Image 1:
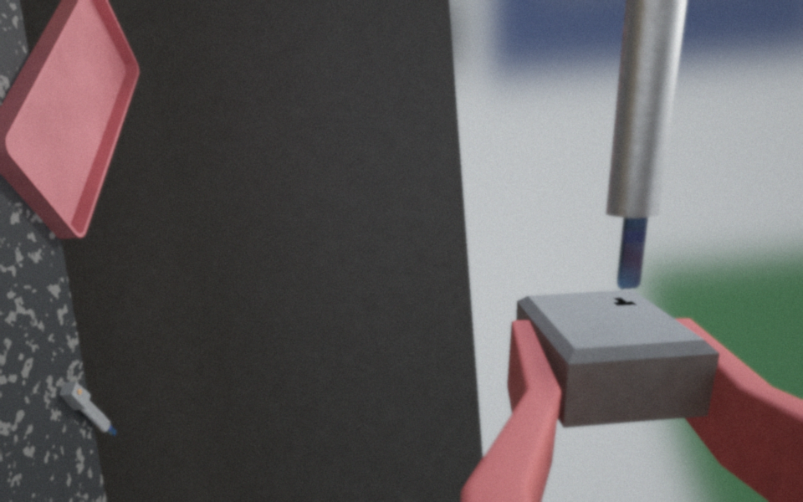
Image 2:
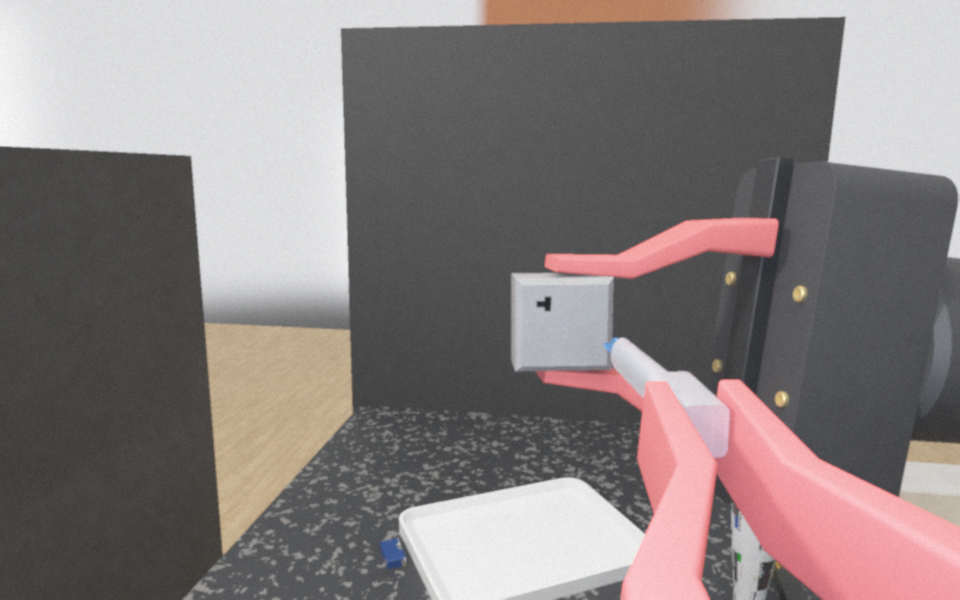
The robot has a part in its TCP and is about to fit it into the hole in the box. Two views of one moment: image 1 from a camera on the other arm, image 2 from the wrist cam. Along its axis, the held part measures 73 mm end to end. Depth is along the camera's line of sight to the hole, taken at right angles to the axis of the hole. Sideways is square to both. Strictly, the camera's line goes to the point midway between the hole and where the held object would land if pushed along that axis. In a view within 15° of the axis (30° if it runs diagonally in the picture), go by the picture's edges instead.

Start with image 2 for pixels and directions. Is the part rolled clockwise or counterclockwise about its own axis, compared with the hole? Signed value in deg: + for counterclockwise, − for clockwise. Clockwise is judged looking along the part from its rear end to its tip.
0

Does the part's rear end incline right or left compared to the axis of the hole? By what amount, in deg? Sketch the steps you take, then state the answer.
Tip at (609, 343)
50 mm back along its center line: (664, 394)
If it were straight, that would be at (664, 394)
The difference has a component of 0.2 px left
At about 4.55 px/mm, that's 0.2 / 4.55 = 0.0 mm
Its rear end leans asin(0.0 / 50) = 0° that way
Answer: 0 deg

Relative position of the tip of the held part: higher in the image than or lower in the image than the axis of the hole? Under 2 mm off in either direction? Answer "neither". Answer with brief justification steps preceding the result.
Tip at (609, 343), hole at (543, 304)
Gap along the axis ≈ 11.4 mm
Pushed straight in, it lands at (601, 336)
Its miss has a component of 32.3 px down in the image
Scale that way ≈ 3.13 px/mm
Offset = 32.3 / 3.13 = 10.3 mm
Answer: Lower

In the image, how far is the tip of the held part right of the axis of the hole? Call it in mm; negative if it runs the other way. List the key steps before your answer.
Tip at (609, 343), hole at (543, 304)
Gap along the axis ≈ 11.4 mm
Pushed straight in, it lands at (601, 336)
Its miss has a component of 58.3 px right
Scale that way ≈ 3.16 px/mm
Offset = 58.3 / 3.16 = 18.4 mm
Answer: 18.4

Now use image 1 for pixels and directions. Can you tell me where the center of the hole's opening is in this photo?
(622, 301)

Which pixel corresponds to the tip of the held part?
(624, 286)

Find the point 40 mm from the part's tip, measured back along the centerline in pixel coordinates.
(649, 60)

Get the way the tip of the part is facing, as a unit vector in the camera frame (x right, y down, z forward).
[0.02, 0.96, 0.29]

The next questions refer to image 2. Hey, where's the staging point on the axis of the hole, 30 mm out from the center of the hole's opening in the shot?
(558, 321)

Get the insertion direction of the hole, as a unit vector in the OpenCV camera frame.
[-0.03, -0.14, 0.99]

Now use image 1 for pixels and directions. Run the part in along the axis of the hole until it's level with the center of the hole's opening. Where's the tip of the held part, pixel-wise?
(618, 340)
